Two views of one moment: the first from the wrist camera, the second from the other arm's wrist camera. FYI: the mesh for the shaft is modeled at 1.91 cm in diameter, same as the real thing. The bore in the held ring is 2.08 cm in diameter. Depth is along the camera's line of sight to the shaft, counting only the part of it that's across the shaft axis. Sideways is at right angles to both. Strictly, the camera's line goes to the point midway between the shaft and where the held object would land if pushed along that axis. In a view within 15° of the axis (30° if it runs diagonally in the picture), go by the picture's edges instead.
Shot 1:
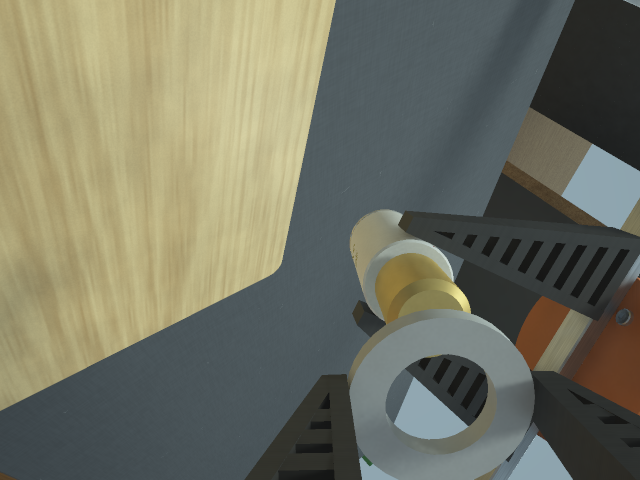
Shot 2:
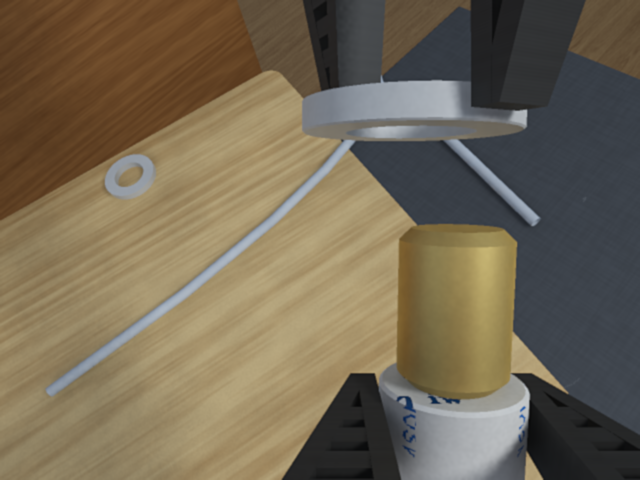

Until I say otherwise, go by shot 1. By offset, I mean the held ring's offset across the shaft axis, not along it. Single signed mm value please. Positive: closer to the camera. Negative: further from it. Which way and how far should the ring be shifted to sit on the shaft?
6.0
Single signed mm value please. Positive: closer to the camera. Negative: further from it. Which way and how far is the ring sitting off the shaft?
-6.0
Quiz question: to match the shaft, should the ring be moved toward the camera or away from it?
Toward it
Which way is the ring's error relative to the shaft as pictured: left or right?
Left
